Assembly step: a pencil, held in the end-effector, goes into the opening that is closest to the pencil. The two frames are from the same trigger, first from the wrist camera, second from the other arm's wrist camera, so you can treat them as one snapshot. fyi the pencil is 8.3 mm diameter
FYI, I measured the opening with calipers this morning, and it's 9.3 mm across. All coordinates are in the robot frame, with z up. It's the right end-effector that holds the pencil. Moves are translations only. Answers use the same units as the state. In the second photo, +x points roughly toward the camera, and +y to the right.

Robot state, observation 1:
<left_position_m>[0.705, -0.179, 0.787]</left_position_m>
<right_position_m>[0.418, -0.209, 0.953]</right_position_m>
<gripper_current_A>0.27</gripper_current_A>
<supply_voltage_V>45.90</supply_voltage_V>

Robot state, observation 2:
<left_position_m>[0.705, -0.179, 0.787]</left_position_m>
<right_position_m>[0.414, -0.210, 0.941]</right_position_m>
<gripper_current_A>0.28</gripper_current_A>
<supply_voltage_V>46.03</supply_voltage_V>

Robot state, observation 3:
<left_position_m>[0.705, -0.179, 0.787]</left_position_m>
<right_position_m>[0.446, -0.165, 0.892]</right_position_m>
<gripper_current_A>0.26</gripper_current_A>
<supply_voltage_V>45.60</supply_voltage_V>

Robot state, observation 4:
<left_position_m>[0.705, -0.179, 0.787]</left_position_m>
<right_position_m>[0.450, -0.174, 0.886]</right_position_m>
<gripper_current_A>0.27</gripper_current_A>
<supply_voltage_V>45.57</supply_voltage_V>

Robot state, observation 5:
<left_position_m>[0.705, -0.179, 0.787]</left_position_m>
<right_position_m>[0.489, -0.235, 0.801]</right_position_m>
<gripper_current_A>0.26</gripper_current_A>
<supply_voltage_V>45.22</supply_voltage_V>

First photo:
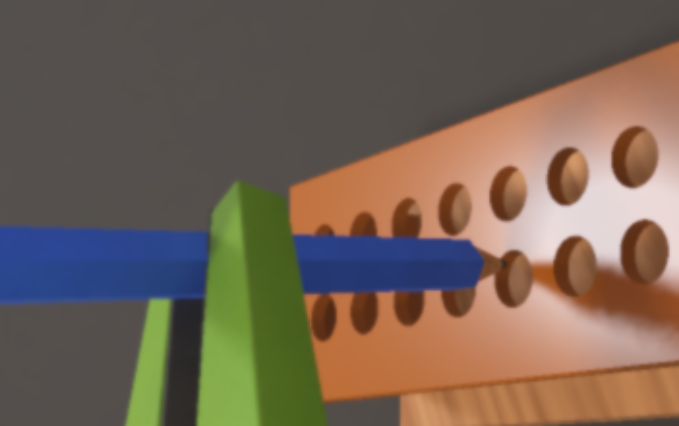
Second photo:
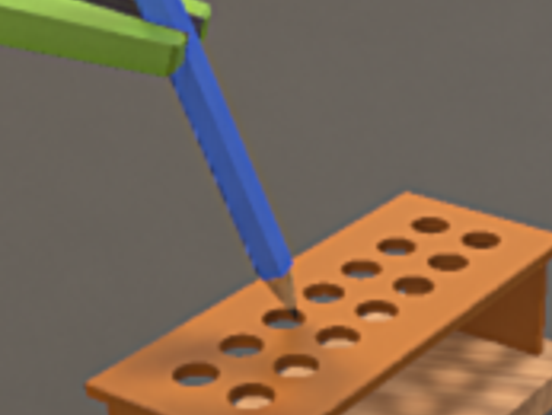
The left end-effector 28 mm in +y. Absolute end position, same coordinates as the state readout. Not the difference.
[0.705, -0.151, 0.787]
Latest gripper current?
0.26 A
